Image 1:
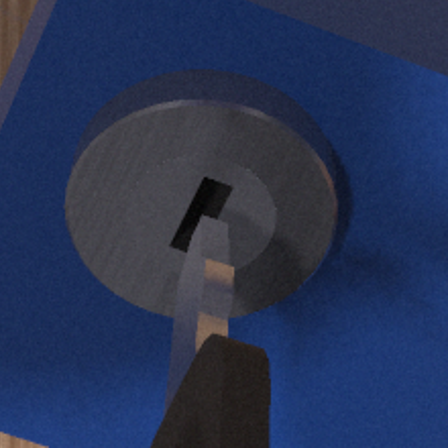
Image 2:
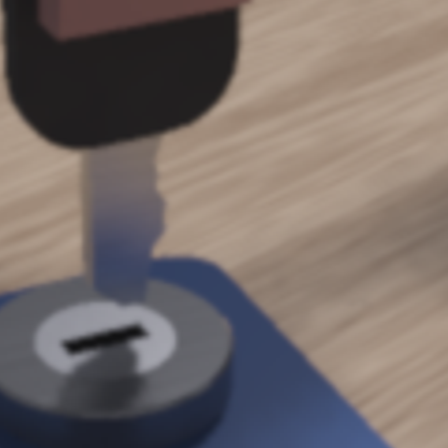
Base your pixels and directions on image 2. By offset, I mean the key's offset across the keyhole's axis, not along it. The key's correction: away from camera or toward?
Toward the camera.
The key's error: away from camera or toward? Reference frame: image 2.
Away from the camera.
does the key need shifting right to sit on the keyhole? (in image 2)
no
